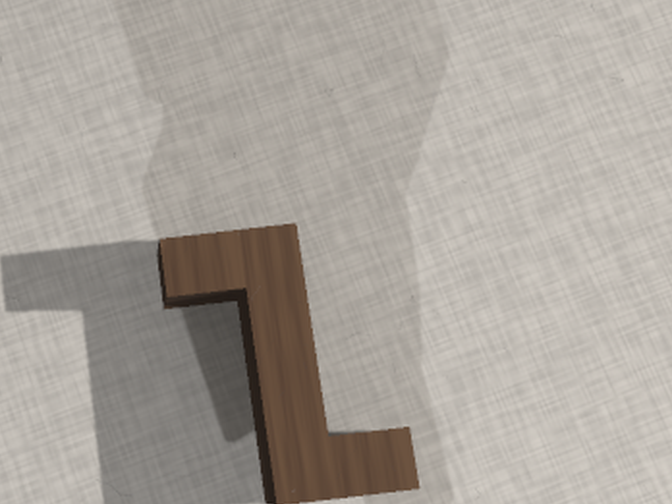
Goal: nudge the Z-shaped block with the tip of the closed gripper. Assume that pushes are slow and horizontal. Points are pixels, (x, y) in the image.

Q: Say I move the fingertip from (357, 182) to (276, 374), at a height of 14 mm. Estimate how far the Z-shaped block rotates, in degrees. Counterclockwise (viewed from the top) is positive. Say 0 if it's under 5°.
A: 29
